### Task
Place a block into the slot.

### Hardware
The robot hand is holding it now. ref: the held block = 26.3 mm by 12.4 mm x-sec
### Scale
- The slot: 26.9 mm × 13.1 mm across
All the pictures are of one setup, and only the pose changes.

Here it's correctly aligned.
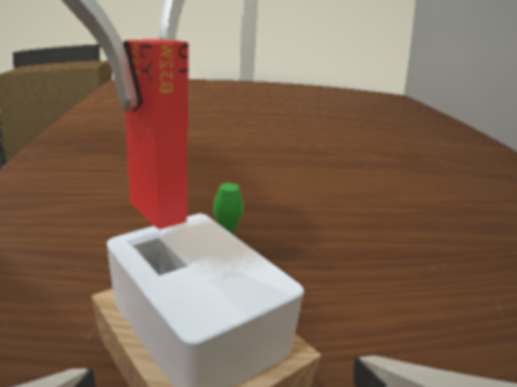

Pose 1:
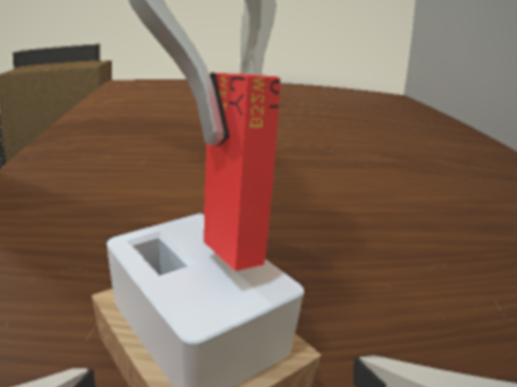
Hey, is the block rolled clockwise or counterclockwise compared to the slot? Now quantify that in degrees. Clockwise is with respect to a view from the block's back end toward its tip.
clockwise, 7°

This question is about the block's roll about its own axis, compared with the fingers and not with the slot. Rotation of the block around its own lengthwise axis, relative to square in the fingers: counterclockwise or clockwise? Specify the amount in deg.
0°

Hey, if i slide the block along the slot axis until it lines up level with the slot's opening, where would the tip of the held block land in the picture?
(231,271)

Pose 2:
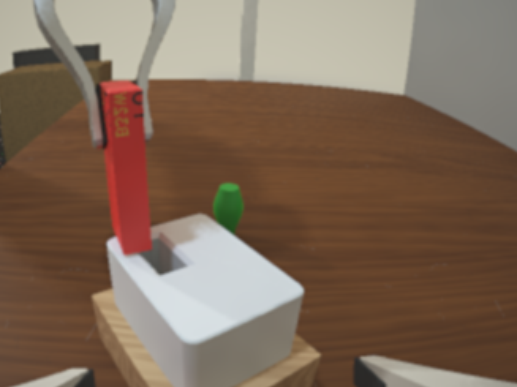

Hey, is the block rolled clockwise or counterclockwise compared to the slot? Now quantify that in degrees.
clockwise, 11°

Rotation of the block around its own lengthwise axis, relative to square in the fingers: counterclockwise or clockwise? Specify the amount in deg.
clockwise, 1°

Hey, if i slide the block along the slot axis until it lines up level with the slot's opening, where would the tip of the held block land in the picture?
(131,240)

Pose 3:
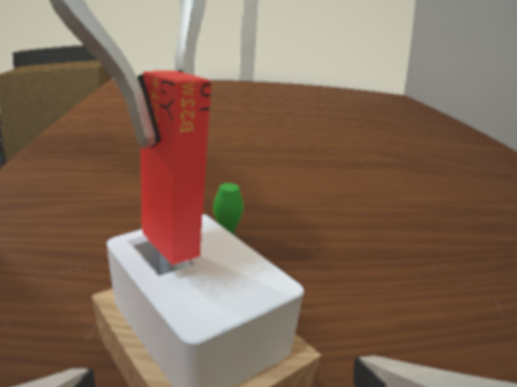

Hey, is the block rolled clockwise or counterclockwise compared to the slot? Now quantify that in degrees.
0°

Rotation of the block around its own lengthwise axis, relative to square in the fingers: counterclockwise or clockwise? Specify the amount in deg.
0°

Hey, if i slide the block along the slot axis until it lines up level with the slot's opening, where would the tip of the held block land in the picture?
(170,259)

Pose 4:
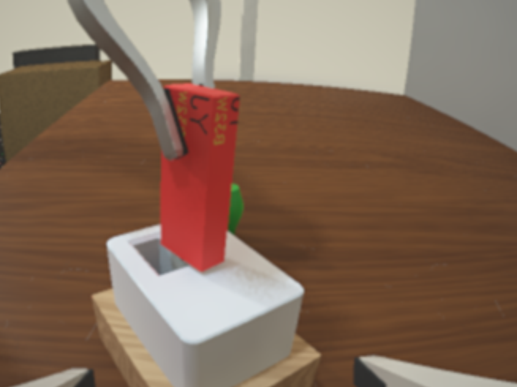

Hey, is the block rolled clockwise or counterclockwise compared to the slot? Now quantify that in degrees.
counterclockwise, 10°

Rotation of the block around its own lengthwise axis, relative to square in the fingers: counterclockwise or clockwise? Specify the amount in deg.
counterclockwise, 5°

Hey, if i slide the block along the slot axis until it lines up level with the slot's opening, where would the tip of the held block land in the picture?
(191,256)

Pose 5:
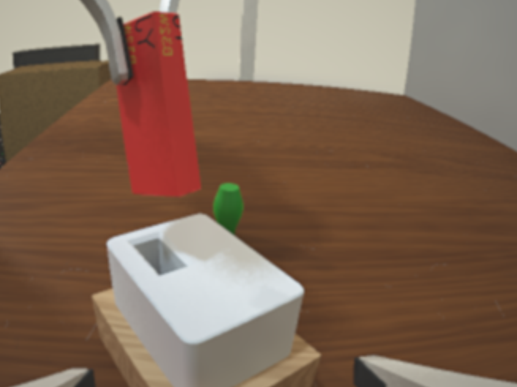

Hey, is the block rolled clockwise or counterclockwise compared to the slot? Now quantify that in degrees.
counterclockwise, 17°

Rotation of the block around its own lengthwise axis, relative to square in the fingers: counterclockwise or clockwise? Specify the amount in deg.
counterclockwise, 17°

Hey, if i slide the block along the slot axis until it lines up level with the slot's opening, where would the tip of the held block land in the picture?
(167,251)

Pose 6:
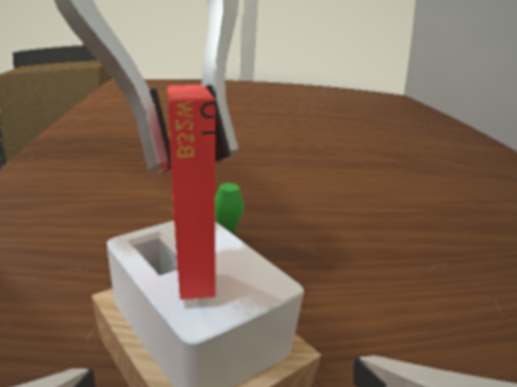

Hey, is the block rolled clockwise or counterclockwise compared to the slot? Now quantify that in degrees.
clockwise, 27°

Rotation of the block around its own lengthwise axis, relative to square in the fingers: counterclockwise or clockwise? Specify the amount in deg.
clockwise, 27°

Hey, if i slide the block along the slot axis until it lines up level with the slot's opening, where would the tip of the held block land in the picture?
(194,286)

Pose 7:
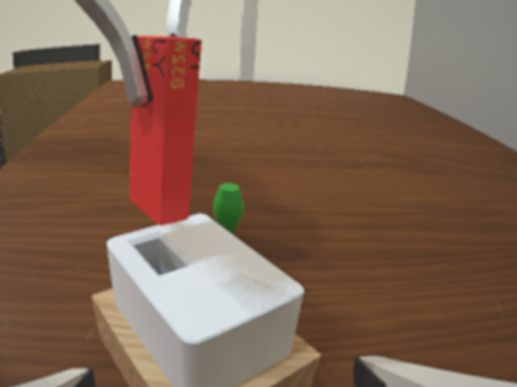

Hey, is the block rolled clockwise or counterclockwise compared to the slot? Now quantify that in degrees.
counterclockwise, 2°

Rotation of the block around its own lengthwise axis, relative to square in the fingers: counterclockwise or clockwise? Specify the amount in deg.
clockwise, 3°

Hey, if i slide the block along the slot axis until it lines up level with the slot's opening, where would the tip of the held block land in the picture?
(159,251)
